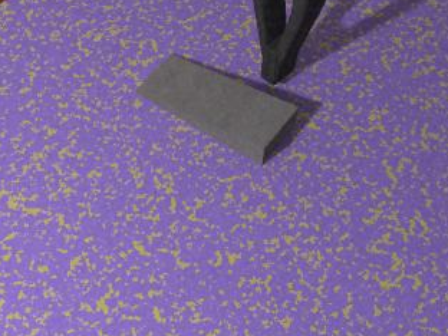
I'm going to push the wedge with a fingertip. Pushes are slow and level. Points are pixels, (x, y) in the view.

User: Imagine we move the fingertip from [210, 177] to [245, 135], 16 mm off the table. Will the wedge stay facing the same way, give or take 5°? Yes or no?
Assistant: No
